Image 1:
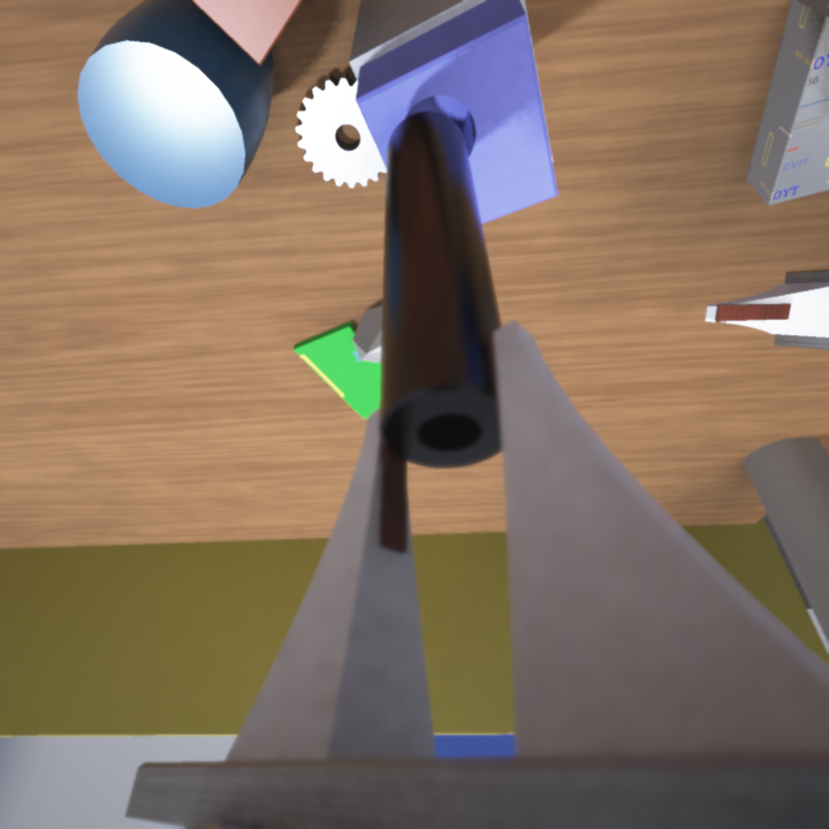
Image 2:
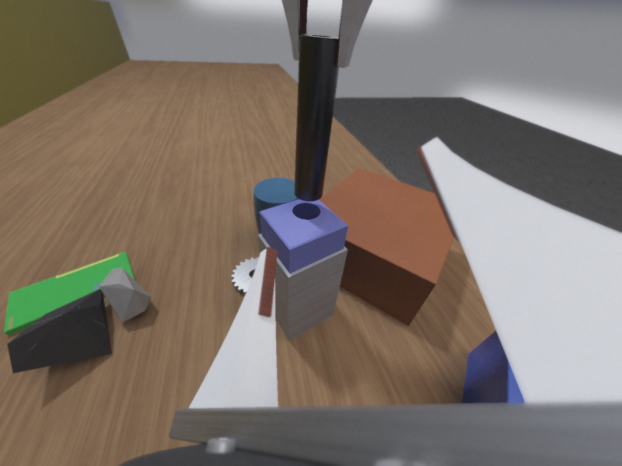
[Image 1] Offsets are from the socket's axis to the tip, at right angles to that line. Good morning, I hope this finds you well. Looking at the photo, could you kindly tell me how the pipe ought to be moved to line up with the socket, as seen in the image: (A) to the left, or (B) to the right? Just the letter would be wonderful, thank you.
B
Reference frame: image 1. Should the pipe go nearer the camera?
No
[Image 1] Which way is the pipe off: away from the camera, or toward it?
toward
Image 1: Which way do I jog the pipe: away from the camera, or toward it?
away
